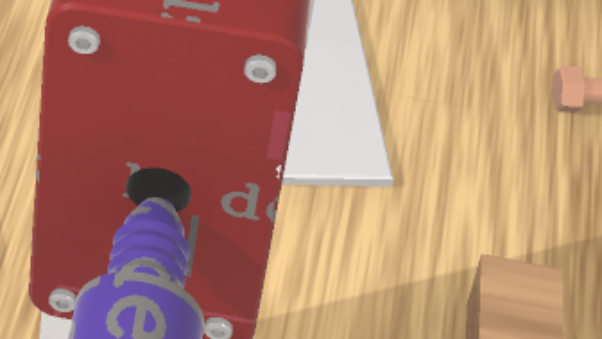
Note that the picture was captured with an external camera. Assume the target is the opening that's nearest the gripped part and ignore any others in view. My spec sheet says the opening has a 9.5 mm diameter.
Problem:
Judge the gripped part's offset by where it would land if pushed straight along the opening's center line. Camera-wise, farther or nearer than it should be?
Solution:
Farther
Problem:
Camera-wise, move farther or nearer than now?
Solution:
Nearer
